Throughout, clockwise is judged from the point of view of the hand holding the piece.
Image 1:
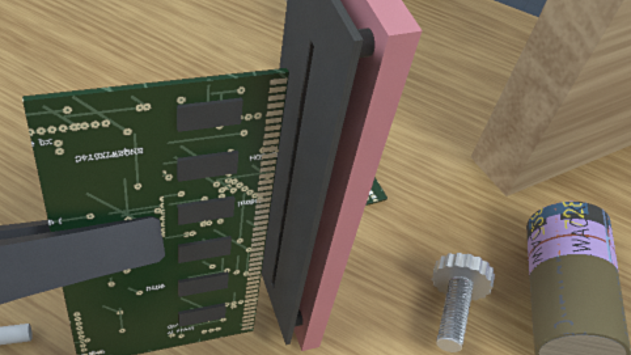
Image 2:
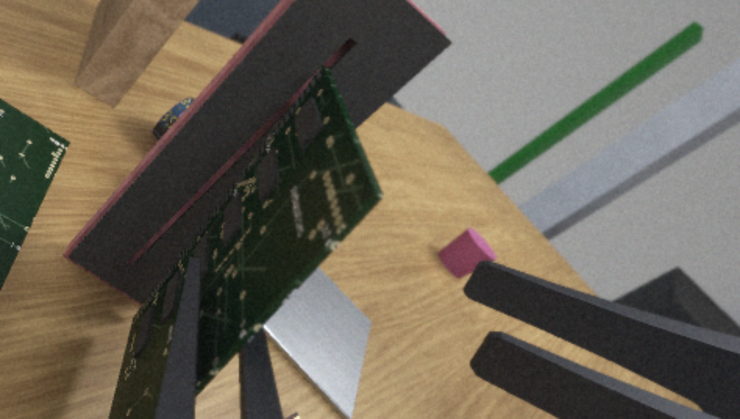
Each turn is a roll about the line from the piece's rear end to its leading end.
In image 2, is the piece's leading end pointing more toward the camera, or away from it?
Away

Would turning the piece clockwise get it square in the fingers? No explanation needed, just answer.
No
